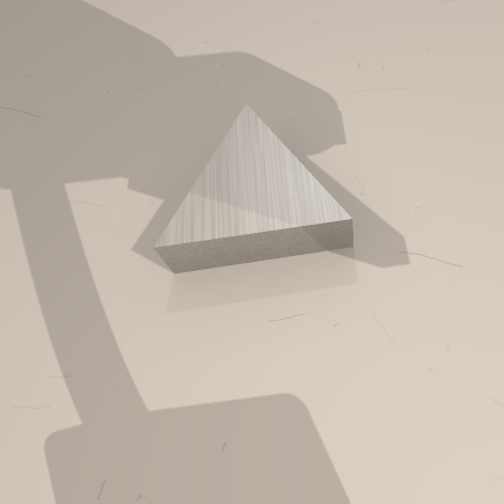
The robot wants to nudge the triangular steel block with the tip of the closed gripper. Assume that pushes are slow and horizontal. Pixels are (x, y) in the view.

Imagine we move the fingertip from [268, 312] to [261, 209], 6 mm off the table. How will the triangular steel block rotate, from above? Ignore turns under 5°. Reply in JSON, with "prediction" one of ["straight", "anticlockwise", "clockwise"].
{"prediction": "straight"}
